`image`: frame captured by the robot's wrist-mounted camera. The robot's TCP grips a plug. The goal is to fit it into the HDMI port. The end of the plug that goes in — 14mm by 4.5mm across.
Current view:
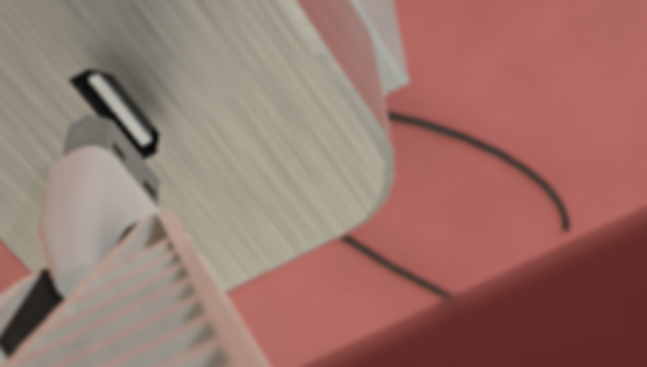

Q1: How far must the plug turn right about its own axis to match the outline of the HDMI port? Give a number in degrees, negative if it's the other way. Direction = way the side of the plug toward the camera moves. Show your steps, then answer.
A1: Across its leading end, its midline runs from (104, 166) to (136, 149)
Matched to the HDMI port, that would run from (104, 166) to (136, 149)
So it's rolled about 0°
=> 0

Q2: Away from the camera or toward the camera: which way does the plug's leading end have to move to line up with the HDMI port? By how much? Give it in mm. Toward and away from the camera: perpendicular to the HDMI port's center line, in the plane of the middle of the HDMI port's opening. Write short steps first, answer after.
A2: Leading end at (120, 158), HDMI port at (119, 113)
Gap along the axis ≈ 8.2 mm
Pushed straight in, it lands at (125, 120)
Its miss has a component of 5.6 px away from the camera
Scale that way ≈ 6.9 px/mm
Offset = 5.6 / 6.9 = 0.8 mm
=> Toward, 0.8 mm

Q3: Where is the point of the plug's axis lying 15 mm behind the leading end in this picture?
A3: (109, 236)

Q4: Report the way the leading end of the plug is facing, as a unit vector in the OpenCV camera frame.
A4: [-0.10, -0.55, 0.83]

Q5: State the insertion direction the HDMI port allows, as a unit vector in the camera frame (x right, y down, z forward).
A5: [-0.10, -0.55, 0.83]

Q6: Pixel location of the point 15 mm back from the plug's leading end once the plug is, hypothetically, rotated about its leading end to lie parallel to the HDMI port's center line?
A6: (110, 236)
